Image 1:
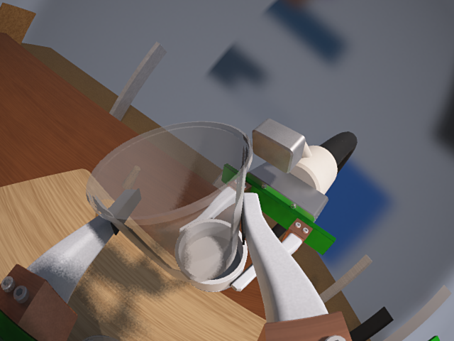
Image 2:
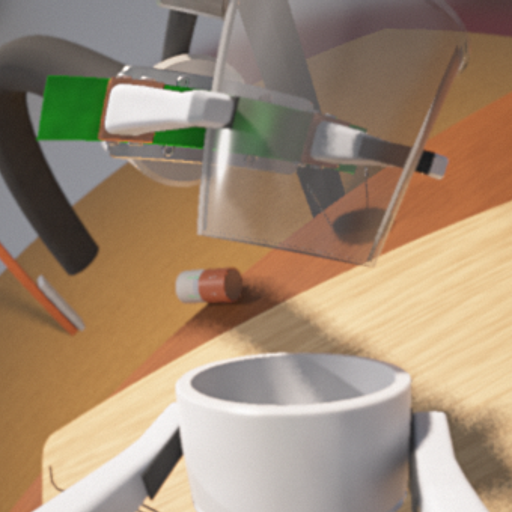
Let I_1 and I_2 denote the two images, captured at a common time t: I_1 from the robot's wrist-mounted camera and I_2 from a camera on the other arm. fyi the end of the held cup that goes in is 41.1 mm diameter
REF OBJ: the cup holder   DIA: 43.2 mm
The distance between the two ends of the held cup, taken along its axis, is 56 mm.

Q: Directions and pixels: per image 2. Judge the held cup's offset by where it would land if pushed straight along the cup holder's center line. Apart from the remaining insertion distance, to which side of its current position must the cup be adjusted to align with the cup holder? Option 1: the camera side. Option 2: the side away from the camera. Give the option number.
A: 1

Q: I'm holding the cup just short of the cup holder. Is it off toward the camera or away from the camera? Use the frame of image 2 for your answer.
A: It's off away from the camera.

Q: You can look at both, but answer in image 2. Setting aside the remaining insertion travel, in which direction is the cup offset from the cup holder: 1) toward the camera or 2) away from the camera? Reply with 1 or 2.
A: 2

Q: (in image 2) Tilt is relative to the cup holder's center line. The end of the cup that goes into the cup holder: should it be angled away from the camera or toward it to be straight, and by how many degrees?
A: Toward the camera, 4.0°

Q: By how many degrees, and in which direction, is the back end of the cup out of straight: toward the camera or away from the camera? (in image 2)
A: 4.0°, toward the camera

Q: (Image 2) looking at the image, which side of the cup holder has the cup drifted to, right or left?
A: left

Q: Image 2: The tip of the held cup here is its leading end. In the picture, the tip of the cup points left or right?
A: left

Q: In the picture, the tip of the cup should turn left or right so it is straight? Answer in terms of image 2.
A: right

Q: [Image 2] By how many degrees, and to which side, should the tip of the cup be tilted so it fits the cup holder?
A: 11.3° to the right
